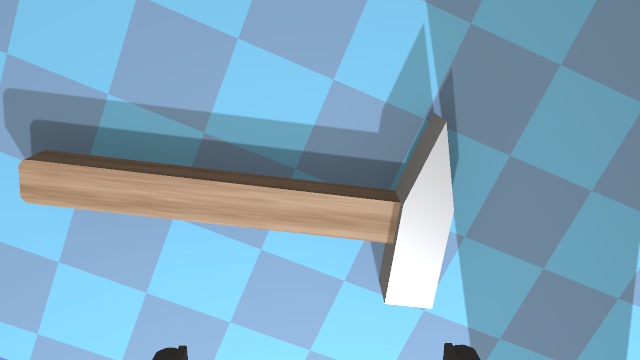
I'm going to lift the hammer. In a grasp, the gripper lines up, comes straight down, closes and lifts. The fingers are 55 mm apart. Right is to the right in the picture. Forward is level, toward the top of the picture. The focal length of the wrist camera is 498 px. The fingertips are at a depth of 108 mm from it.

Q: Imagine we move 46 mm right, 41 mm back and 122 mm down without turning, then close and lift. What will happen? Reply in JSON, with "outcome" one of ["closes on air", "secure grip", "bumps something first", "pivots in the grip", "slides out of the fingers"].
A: {"outcome": "secure grip"}

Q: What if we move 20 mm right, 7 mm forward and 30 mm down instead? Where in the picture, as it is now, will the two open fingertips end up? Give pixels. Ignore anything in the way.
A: [287, 263] and [490, 262]

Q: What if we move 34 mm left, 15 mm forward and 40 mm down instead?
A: [97, 223] and [291, 221]
